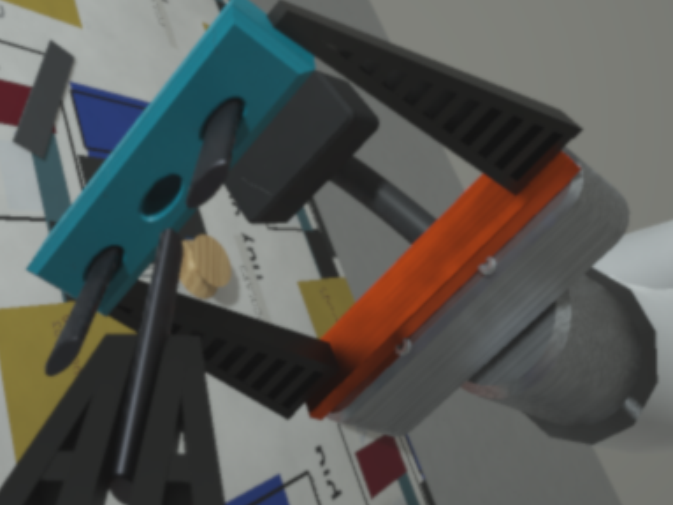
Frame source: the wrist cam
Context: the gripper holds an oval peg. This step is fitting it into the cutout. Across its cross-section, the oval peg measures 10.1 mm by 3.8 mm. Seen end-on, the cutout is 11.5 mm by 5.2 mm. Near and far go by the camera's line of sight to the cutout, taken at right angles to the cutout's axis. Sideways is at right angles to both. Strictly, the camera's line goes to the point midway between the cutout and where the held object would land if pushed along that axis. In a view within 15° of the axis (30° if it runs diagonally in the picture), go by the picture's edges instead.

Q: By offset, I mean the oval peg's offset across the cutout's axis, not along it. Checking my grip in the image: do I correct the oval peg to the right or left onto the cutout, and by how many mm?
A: Left, 4.5 mm
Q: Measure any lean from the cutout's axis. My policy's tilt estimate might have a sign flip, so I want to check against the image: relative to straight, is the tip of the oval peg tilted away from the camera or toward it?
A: The tip is tilted toward the camera.
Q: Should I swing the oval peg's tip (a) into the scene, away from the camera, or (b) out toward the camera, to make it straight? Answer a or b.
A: a
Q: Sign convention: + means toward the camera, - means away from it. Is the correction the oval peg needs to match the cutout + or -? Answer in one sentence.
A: The correction is -.
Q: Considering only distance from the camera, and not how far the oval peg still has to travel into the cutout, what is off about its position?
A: It is too close to the camera
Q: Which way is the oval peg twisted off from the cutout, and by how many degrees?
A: Counterclockwise, 35°
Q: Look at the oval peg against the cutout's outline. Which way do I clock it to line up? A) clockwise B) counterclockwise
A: A
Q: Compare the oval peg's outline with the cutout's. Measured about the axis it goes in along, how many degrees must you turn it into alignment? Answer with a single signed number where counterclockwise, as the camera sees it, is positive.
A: -35 degrees
